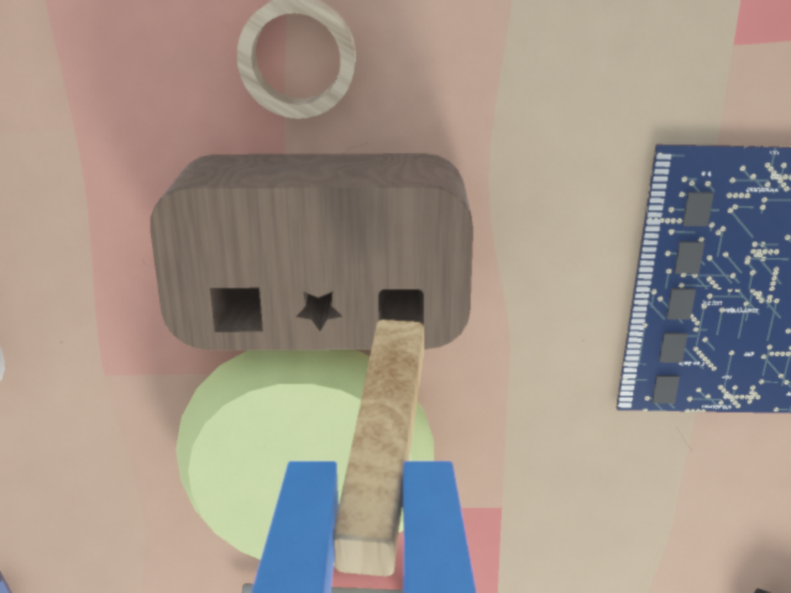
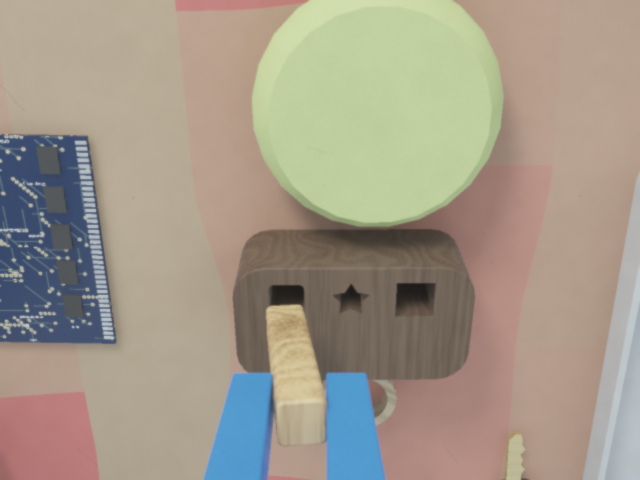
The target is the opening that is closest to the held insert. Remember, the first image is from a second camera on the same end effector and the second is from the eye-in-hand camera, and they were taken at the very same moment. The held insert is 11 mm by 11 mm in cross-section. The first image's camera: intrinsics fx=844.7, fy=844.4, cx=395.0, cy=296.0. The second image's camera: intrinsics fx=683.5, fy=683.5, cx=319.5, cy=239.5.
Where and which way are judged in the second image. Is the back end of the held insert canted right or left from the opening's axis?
right
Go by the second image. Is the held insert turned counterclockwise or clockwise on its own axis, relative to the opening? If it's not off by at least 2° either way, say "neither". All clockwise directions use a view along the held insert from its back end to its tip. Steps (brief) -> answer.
Across its tip, its midline runs from [268, 322] to [301, 321]
Matched to the opening, that would run from [268, 322] to [301, 321]
So it's rolled about 0°
Answer: neither
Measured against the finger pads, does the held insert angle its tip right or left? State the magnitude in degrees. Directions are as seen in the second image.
left, 7°
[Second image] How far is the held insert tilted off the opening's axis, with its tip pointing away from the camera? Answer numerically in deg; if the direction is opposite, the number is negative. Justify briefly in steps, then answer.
Tip at [285, 322]
50 mm back along its center line: [298, 399]
If it were straight, that would be at [274, 439]
The difference has a component of 37.1 px toward the camera
At about 3.33 px/mm, that's 37.1 / 3.33 = 11.1 mm
Its back end leans asin(11.1 / 50) = 13° that way, so its tip points away from the camera
Answer: +13
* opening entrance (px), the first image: [401, 309]
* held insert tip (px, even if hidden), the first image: [400, 337]
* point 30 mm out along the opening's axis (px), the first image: [401, 370]
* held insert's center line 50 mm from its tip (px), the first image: [371, 508]
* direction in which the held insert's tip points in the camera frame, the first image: [0.12, -0.60, 0.79]
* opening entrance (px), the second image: [286, 300]
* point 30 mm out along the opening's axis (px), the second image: [281, 356]
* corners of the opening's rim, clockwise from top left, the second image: [268, 285], [304, 284], [304, 315], [269, 315]
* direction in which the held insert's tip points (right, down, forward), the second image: [-0.11, -0.24, 0.96]
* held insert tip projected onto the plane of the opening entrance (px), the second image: [287, 298]
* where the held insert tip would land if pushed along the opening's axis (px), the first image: [400, 312]
